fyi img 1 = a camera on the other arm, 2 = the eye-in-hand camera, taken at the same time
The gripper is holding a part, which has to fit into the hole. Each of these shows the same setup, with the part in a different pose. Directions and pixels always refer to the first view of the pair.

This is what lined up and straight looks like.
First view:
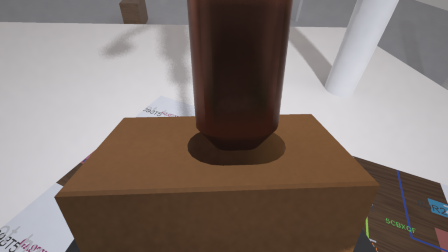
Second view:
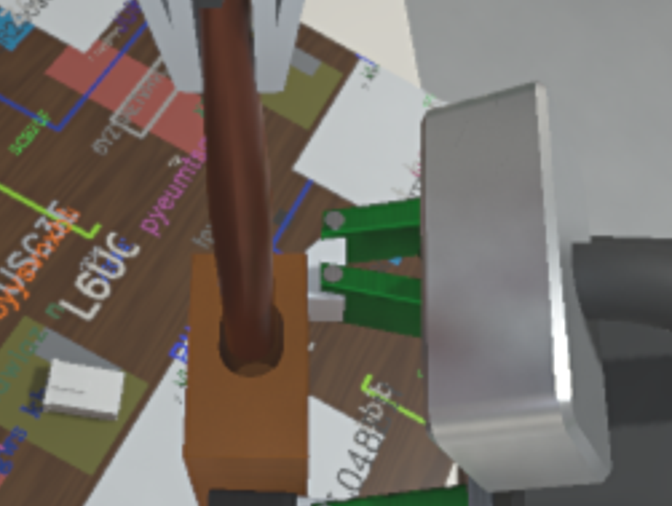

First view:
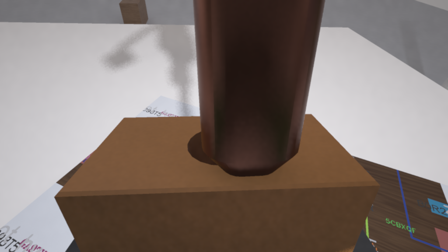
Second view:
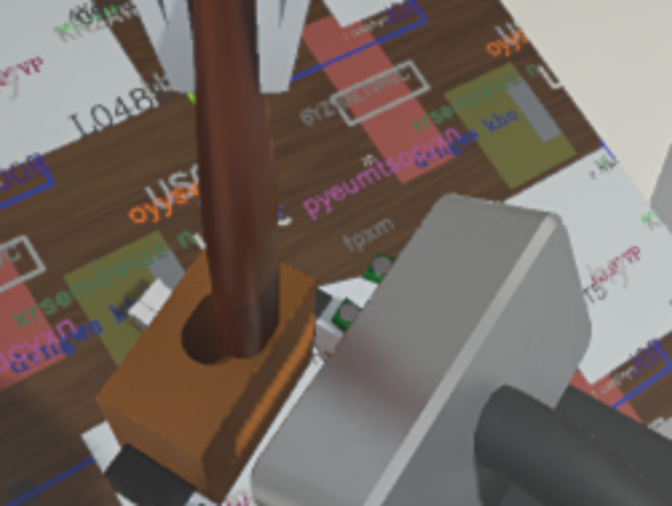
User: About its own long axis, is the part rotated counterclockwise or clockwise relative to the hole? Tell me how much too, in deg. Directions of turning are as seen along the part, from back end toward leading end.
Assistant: counterclockwise, 1°
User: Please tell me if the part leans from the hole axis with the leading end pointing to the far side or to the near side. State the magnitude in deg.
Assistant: 0°
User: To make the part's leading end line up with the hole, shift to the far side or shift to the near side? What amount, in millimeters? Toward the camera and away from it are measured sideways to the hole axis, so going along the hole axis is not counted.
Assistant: far side, 6.5 mm
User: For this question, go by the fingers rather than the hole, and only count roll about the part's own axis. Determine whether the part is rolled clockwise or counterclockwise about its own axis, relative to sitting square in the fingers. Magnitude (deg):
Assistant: clockwise, 29°
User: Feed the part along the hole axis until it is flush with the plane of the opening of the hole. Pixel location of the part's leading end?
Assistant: (248, 165)
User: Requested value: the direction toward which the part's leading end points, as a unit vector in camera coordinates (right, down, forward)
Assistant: [0.00, 0.89, 0.45]
